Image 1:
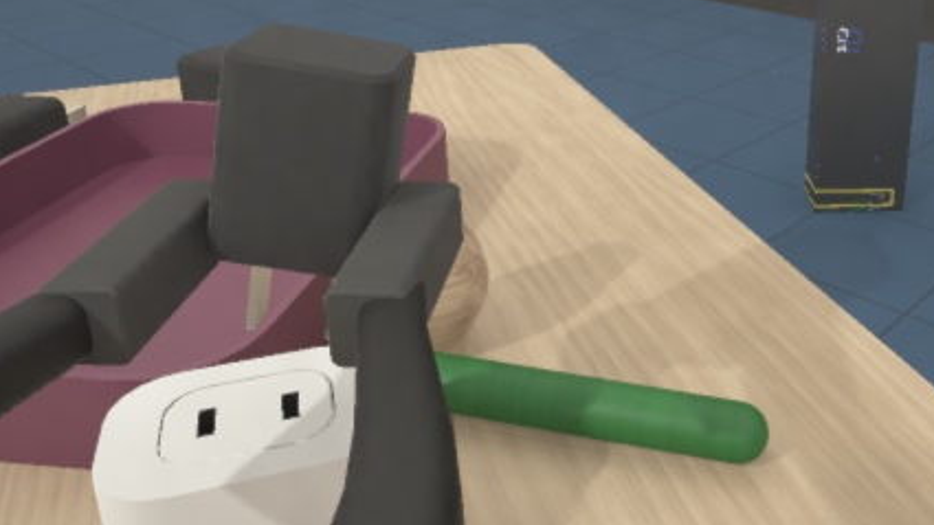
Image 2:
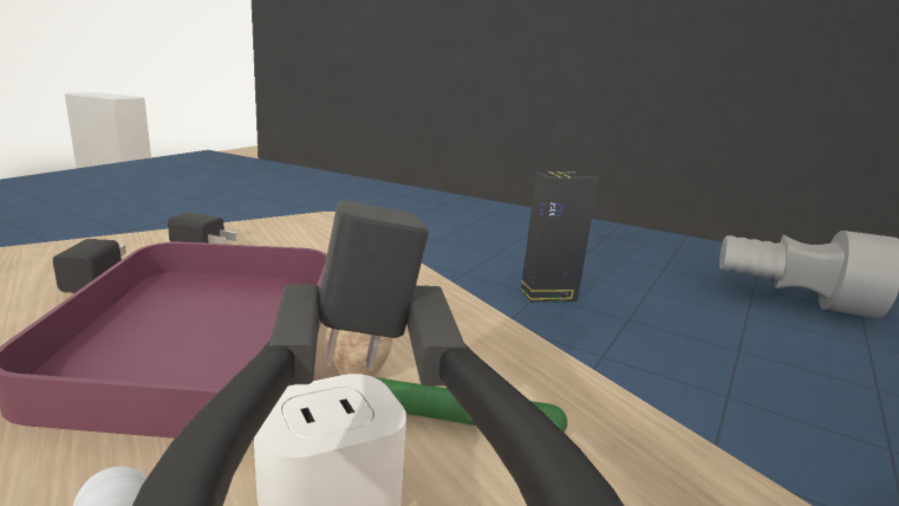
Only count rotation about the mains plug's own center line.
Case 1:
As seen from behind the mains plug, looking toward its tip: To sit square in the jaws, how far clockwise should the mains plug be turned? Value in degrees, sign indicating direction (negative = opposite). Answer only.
4
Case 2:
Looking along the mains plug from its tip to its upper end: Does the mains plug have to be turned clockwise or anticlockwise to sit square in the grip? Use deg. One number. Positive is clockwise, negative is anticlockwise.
-4
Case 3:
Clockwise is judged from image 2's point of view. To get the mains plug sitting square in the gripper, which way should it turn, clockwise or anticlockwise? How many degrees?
clockwise, 4 degrees
